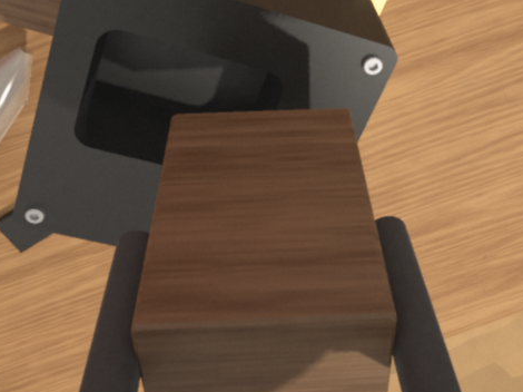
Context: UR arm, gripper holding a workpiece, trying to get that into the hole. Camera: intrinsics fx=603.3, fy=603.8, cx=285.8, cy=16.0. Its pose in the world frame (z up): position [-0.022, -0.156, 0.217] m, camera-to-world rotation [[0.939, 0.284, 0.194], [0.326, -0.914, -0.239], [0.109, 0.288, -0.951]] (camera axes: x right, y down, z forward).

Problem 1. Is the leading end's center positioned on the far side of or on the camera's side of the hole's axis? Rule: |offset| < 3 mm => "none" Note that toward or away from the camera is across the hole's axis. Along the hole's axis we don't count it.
none
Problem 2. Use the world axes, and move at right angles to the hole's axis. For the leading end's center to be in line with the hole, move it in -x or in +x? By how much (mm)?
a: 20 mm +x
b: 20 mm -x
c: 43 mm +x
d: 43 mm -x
b
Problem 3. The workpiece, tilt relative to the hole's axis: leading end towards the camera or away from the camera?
Towards
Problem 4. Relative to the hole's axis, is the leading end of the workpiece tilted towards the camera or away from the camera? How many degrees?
4° towards
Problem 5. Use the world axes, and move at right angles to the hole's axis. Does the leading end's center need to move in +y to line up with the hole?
No
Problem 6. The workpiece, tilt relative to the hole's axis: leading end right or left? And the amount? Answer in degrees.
0°
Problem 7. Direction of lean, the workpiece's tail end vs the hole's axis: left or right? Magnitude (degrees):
0°
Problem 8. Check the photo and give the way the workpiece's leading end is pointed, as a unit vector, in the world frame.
[-0.01, 0.21, -0.98]
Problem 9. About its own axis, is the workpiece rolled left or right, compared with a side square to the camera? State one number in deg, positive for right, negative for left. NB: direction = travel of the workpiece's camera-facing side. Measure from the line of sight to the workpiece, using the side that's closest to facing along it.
-1
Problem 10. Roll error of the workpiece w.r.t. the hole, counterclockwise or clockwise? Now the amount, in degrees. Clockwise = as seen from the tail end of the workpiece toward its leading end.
21° counterclockwise
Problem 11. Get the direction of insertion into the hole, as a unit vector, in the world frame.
[0.00, 0.15, -0.99]
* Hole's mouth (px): (178, 110)
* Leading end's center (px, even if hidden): (263, 158)
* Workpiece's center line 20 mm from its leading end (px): (264, 230)
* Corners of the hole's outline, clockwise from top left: (100, 24), (289, 77), (244, 185), (69, 142)
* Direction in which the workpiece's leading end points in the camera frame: [-0.05, -0.48, 0.88]
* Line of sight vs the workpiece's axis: 42°
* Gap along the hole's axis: 16 mm
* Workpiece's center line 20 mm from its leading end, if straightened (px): (265, 225)
